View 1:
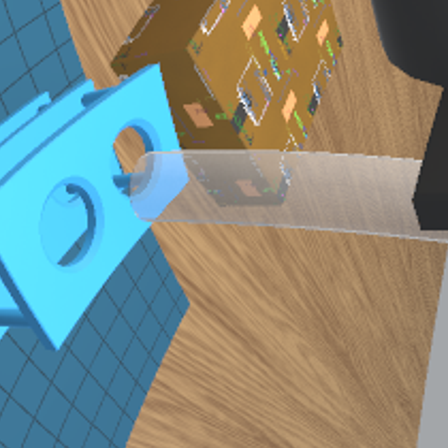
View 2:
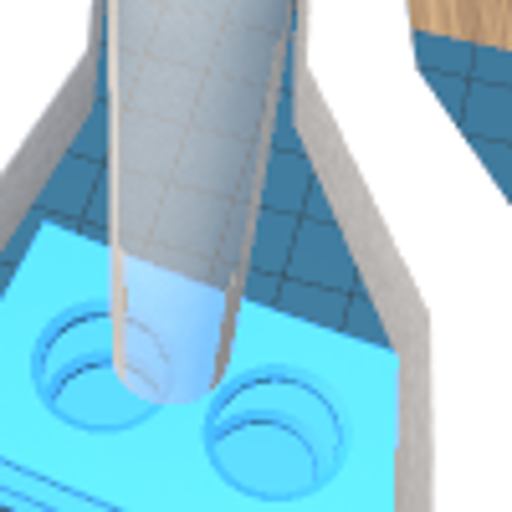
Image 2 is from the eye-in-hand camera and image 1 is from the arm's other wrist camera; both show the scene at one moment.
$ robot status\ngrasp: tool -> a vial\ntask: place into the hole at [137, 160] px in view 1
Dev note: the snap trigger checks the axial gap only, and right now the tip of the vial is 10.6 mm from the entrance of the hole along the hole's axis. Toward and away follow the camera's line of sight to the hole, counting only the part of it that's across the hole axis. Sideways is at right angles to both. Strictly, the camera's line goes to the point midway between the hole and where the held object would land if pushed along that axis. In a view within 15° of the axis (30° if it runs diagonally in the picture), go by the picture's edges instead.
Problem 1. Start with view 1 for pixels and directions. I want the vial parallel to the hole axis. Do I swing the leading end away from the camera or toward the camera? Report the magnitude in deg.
Away, 3°
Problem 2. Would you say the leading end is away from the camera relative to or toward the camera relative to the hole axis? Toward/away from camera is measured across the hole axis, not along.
Toward
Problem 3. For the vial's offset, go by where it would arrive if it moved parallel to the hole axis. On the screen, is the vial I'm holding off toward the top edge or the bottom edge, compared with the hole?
bottom
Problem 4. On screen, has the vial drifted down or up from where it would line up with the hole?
Down
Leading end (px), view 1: (147, 186)
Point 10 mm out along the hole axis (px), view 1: (162, 157)
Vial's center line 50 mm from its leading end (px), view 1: (309, 190)
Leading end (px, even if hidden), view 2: (171, 354)
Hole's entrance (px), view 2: (104, 365)
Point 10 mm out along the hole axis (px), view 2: (102, 347)
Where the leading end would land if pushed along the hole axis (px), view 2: (169, 372)
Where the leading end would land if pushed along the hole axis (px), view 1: (120, 189)
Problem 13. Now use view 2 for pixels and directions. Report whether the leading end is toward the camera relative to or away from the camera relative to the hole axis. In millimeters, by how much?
Toward, 1 mm
